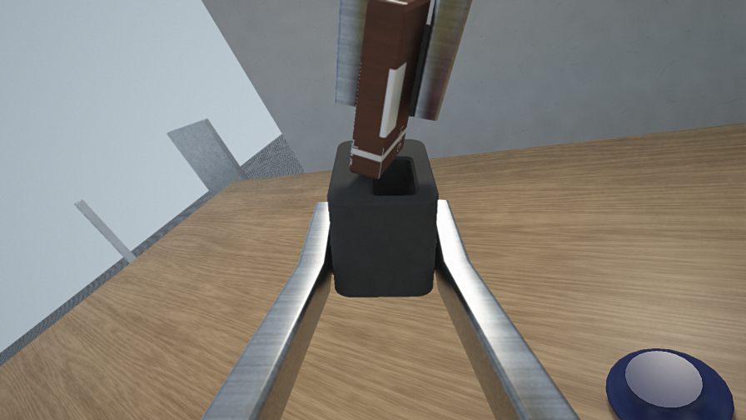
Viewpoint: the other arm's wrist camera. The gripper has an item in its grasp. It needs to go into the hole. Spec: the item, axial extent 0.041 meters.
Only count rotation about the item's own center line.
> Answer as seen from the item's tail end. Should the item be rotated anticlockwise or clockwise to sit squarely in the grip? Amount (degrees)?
13° anticlockwise
